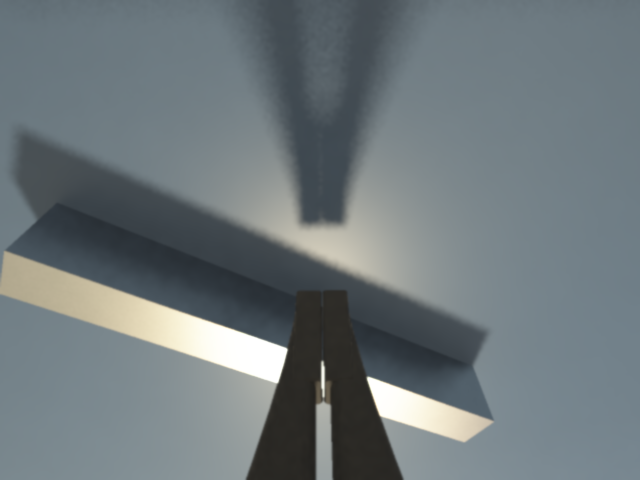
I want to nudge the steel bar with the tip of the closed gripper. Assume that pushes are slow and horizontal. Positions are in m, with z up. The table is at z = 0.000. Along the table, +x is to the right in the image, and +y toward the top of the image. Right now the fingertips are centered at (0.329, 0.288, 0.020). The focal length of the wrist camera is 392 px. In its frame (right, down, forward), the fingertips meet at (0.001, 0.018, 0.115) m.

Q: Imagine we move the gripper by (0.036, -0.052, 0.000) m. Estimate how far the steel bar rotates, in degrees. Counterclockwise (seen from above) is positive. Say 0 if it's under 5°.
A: -9
